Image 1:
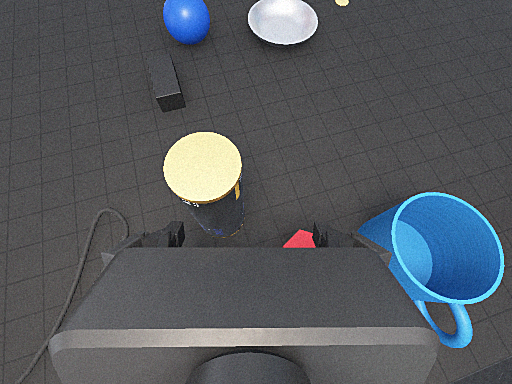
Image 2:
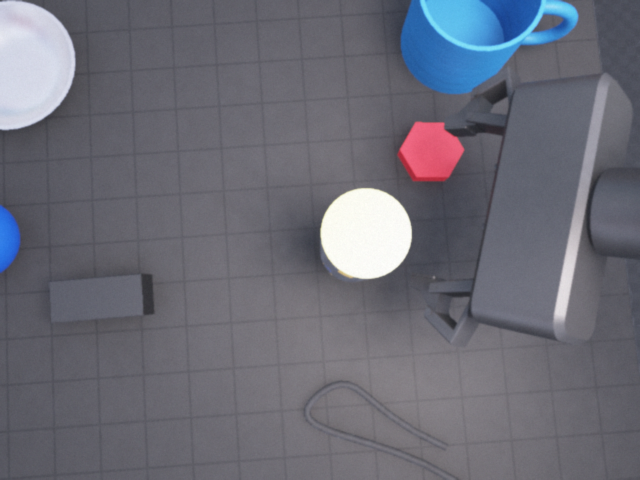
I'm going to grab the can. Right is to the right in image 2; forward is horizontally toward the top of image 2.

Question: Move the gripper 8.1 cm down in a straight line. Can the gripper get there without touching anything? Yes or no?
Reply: Yes
